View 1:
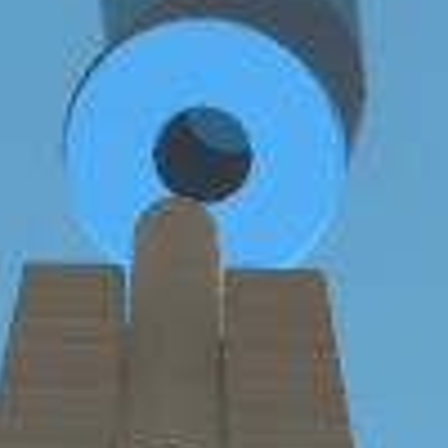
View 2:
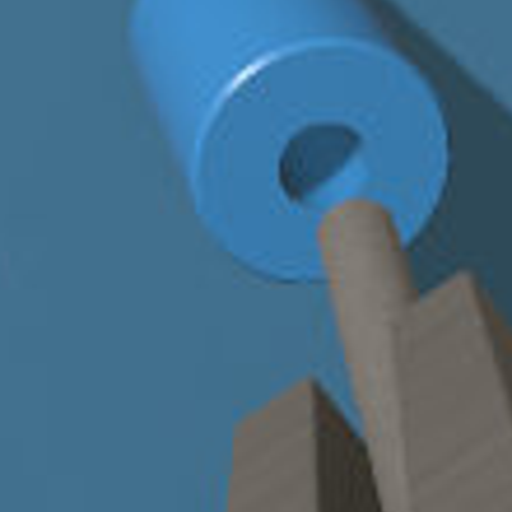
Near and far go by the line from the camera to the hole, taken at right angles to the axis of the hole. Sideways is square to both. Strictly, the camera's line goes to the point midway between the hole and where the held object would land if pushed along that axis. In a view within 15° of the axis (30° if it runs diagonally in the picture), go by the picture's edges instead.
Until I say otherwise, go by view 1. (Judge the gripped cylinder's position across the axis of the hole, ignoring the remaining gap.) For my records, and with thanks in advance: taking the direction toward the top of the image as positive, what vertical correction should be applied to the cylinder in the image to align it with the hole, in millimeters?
+2 mm

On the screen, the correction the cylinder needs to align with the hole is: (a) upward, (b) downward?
(a) upward

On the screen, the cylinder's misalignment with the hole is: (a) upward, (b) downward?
(b) downward

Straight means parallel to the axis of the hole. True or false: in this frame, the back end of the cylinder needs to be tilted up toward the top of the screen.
True

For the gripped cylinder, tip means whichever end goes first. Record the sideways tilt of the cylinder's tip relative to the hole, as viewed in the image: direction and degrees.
Left, 6°

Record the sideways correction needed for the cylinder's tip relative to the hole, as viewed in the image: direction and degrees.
Right, 6°

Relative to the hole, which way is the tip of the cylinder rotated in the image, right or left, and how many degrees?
Left, 6 degrees
